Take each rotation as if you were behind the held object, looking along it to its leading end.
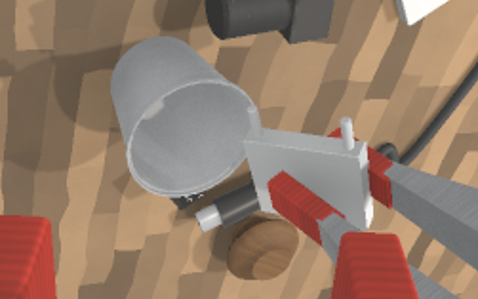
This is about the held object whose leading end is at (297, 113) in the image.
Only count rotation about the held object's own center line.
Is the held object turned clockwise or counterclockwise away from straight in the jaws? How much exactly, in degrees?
28.3 deg clockwise
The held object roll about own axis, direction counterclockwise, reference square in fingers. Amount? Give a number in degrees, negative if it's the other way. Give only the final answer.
-28.3
